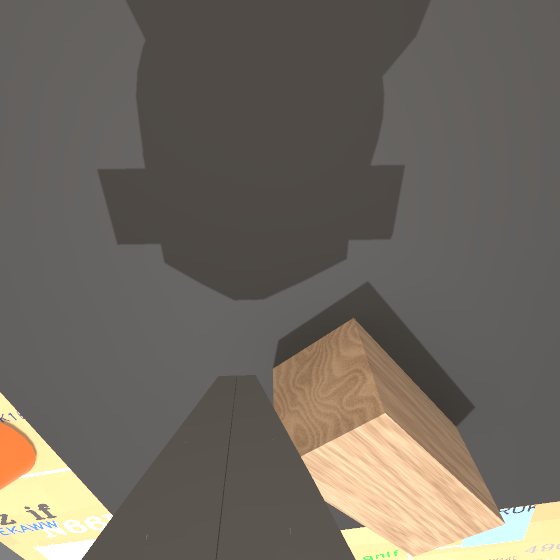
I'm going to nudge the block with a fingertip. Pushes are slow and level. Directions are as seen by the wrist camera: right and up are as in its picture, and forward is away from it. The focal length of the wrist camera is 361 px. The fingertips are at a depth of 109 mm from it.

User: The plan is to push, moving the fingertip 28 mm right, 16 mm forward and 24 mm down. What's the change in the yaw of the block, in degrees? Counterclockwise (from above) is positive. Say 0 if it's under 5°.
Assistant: 0

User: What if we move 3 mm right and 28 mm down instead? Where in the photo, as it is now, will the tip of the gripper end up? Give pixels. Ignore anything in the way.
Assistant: [249, 485]

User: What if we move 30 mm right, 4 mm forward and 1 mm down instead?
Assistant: [337, 390]
